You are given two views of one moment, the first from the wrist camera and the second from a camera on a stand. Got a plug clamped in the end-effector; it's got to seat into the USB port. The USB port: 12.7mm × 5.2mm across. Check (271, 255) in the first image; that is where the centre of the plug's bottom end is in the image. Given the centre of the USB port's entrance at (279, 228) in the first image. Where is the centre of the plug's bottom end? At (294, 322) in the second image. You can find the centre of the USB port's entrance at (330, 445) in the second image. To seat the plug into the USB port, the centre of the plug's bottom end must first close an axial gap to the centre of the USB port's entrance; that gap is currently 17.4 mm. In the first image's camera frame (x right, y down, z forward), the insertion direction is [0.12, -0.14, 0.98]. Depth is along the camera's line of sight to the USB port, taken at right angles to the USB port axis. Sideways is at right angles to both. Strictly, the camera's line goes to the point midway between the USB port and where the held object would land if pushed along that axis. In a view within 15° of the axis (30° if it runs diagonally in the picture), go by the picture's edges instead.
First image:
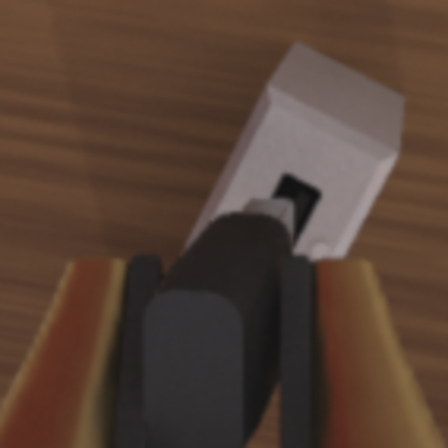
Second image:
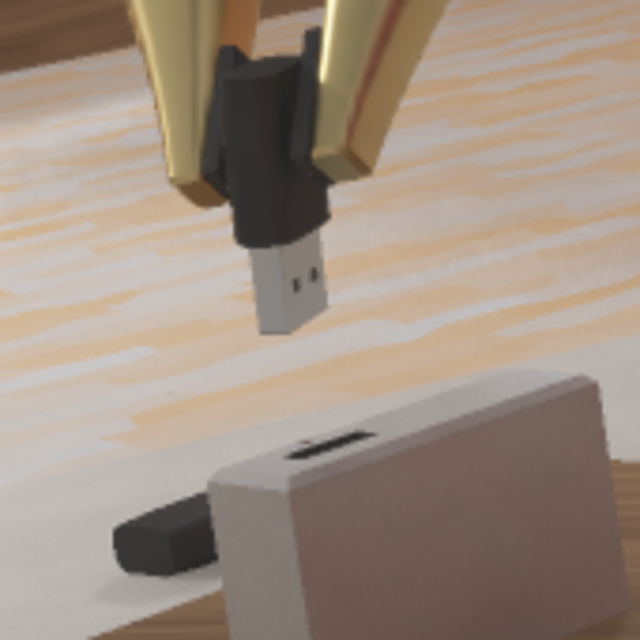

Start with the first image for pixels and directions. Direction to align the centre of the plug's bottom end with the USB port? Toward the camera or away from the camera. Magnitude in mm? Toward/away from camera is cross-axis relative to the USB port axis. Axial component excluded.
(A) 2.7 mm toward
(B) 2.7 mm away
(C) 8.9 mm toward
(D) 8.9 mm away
B

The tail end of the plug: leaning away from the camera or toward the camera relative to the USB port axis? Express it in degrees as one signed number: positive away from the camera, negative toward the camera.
-0.9

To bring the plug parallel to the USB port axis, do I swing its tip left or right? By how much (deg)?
left, 3.6 deg

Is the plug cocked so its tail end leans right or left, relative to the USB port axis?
left

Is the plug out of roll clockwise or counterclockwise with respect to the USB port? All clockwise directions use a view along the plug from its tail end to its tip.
counterclockwise

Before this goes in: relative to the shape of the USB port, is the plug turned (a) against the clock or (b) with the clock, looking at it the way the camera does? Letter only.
a
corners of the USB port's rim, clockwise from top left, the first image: (283, 170), (324, 191), (275, 285), (235, 264)
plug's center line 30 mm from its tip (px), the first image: (205, 361)
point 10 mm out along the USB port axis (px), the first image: (268, 255)
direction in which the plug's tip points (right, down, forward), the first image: [0.17, -0.10, 0.98]
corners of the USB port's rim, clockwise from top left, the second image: (278, 457), (355, 431), (380, 433), (303, 460)
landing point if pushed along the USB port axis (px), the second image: (313, 451)
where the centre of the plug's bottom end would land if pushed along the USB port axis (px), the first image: (289, 207)
